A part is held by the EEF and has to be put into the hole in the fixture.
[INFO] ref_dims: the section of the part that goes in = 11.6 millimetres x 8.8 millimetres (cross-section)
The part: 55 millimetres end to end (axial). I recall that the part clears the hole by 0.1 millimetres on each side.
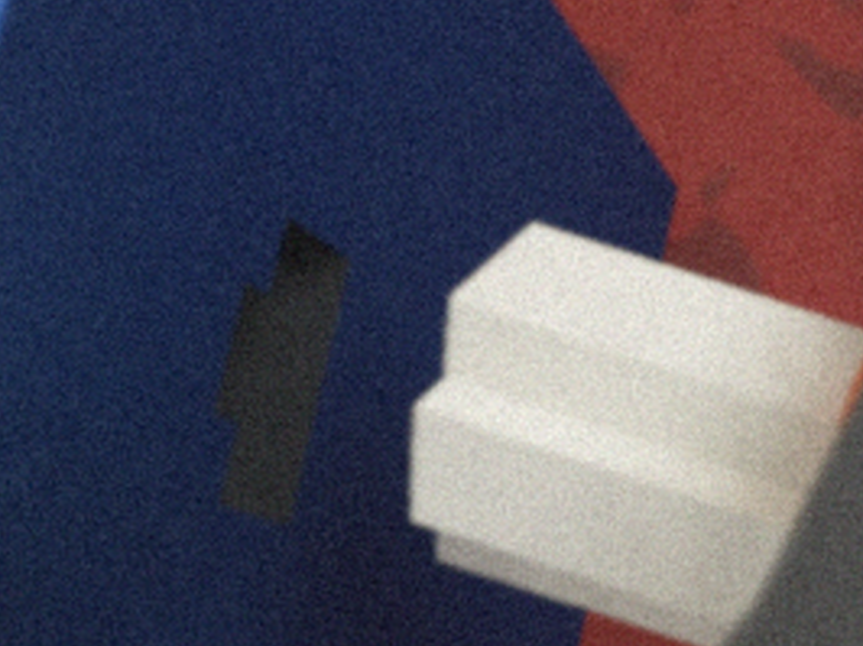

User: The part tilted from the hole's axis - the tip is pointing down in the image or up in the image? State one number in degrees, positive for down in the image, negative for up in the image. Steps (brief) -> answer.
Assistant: Tip at [479, 391]
10 mm back along its center line: [726, 471]
If it were straight, that would be at [736, 439]
The difference has a component of 33.3 px down in the image
At about 26.37 px/mm, that's 33.3 / 26.37 = 1.3 mm
Its tail end leans asin(1.3 / 10) = 7° that way, so its tip points up in the image
=> -7
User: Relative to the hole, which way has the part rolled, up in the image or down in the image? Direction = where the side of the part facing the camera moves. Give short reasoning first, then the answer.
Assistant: Across its tip, its midline runs from [471, 512] to [487, 257]
Matched to the hole, that would run from [426, 534] to [530, 249]
So it's rolled about 41° down in the image
=> down
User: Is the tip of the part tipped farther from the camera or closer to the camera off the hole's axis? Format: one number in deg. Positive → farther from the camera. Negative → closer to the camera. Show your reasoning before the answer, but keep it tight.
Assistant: If it were straight, the part would be seen about 71° from end-on
It's seen about 70° from end-on
Its tail end leans 71 - 70 = 1° closer to the camera, so its tip points farther from the camera
=> 1
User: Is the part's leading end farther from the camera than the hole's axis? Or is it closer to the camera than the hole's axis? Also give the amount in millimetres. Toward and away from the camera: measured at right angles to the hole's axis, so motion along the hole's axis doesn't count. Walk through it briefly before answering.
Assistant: Tip at [479, 391], hole at [288, 376]
Gap along the axis ≈ 10.0 mm
Pushed straight in, it lands at [223, 342]
Its miss has a component of 69.8 px closer to the camera
Scale that way ≈ 11.34 px/mm
Offset = 69.8 / 11.34 = 6.2 mm
=> 6.2 mm closer
